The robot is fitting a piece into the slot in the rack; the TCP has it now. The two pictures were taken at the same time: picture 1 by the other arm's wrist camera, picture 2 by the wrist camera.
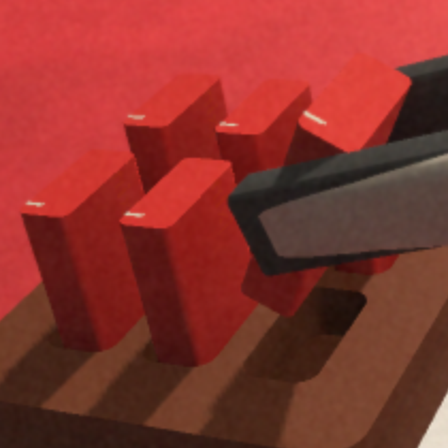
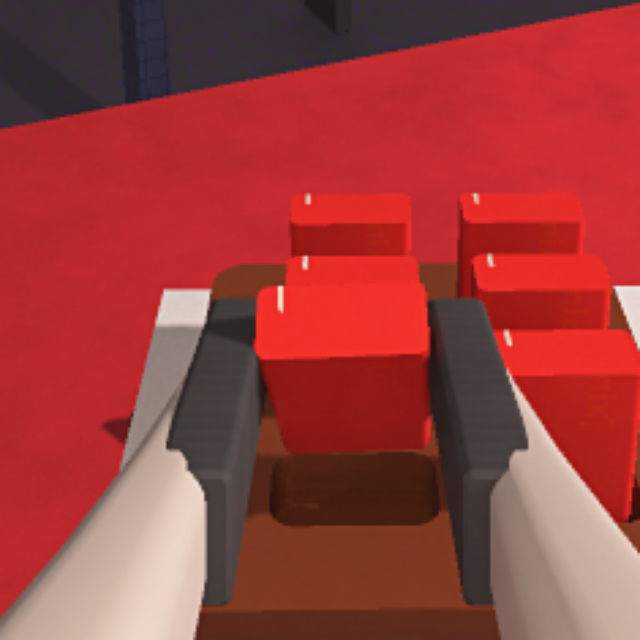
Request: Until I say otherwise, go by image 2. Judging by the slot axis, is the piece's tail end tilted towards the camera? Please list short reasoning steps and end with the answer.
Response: If it were straight, the piece would be seen about 46° from end-on
It's seen about 19° from end-on
Its tail end leans 46 - 19 = 27° towards the camera, so its lower end points away from the camera
So: yes
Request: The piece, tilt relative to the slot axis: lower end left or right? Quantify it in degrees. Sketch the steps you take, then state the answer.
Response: Lower end at (356, 418)
30 mm back along its center line: (341, 320)
If it were straight, that would be at (356, 217)
The difference has a component of 14.0 px left
At about 8.69 px/mm, that's 14.0 / 8.69 = 1.6 mm
Its tail end leans asin(1.6 / 30) = 3° that way, so its lower end points right
So: right, 3°
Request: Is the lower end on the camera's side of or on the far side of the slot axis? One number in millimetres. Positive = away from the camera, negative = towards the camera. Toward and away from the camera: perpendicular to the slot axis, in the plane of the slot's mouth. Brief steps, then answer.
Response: Image 2: lower end at (356, 418), slot at (354, 487)
Image 1: lower end at (294, 264), slot at (306, 332)
Let g be the gap along the axis, d the offset away from image 2's camera, and s the offset to the right in image 2
s ≈ 0.3 mm
In image 2 it looks 7.9 mm out along the axis: 0.69 g + 0.73 d = 7.9
In image 1 it looks 0.1 mm across the axis (right is positive): -0.85 d + 0.53 s = 0.1
Solving: g = 11.4 mm, d = 0.1 mm
So: 0.1
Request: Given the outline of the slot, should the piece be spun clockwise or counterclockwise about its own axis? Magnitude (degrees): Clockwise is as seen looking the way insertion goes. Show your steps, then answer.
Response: Across its lower end, its midline runs from (284, 420) to (428, 415)
Matched to the slot, that would run from (284, 421) to (428, 414)
So it's rolled about 1° clockwise
So: counterclockwise, 1°
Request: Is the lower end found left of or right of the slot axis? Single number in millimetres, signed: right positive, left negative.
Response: 0.3
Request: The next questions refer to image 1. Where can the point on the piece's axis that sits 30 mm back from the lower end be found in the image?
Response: (356, 103)
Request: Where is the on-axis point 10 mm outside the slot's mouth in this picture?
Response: (295, 273)
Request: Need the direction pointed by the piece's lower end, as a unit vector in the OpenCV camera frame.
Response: [-0.34, 0.65, 0.68]
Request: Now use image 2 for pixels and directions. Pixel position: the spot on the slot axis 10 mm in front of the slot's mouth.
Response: (354, 427)
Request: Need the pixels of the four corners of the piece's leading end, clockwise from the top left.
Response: (285, 388), (426, 383), (430, 449), (283, 454)
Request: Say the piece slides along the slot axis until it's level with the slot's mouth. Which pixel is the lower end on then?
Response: (356, 487)
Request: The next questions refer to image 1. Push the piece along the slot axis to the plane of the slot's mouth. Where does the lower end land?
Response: (307, 331)
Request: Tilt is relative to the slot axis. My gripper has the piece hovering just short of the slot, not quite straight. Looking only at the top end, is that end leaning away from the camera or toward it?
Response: Toward the camera.
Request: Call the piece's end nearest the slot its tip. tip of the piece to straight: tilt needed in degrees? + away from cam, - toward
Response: -18°
